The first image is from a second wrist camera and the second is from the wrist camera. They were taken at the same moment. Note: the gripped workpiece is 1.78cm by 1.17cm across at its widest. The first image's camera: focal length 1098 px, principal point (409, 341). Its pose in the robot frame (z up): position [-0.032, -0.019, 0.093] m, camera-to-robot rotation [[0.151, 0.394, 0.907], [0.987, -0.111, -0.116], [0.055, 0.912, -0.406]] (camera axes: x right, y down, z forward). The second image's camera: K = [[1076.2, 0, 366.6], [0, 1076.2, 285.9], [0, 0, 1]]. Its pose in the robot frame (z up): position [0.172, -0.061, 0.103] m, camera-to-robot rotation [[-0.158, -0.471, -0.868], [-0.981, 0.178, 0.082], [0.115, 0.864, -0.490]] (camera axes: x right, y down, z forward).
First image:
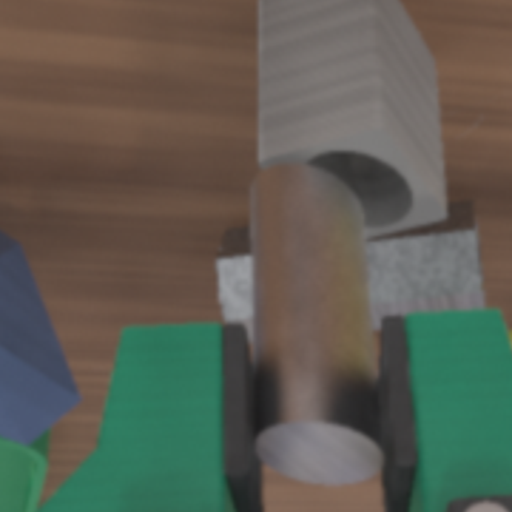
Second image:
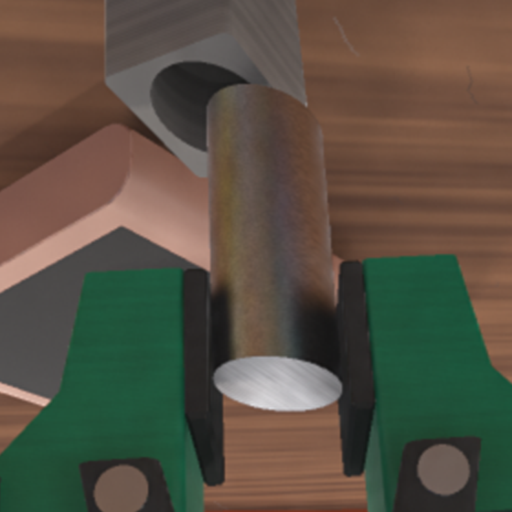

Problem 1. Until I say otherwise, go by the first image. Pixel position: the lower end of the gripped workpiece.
(308, 207)

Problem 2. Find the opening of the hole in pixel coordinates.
(357, 191)

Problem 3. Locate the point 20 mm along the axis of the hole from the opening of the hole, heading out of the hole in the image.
(364, 346)

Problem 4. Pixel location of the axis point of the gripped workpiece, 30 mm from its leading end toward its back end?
(320, 444)

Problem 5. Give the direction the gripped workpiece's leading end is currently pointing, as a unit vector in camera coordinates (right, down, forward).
[-0.09, -0.87, 0.48]

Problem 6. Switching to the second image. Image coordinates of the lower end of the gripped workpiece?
(265, 127)

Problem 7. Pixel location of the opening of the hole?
(213, 111)

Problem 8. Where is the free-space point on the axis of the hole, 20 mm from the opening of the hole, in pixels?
(221, 260)

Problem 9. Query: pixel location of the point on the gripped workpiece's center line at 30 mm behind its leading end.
(279, 374)

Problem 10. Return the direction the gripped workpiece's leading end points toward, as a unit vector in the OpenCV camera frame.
[-0.08, -0.90, 0.42]

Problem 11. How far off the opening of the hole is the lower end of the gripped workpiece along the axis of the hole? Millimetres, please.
2.4 mm

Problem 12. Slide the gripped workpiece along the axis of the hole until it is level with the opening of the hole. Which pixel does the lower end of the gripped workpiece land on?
(264, 110)

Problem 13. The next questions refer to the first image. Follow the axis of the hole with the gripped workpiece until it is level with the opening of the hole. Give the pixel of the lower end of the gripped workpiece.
(308, 190)

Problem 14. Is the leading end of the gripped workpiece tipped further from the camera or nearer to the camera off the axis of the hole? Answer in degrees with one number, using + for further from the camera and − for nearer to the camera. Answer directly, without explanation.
4.9

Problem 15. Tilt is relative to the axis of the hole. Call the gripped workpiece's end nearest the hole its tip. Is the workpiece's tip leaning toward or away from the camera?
It's leaning away from the camera.

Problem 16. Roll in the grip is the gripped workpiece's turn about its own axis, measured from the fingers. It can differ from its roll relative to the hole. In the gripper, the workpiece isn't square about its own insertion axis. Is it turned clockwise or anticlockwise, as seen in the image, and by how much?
anticlockwise, 24.8°

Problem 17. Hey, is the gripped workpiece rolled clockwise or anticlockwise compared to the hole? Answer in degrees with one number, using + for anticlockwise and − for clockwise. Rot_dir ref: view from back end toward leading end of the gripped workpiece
0.2

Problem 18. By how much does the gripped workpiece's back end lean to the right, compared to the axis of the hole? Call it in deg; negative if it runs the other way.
1.6

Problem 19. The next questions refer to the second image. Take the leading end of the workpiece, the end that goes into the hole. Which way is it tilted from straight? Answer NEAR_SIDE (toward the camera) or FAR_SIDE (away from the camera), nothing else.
NEAR_SIDE

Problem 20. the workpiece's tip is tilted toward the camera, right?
yes

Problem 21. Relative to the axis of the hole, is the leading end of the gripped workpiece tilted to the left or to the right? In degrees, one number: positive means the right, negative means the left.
1.5
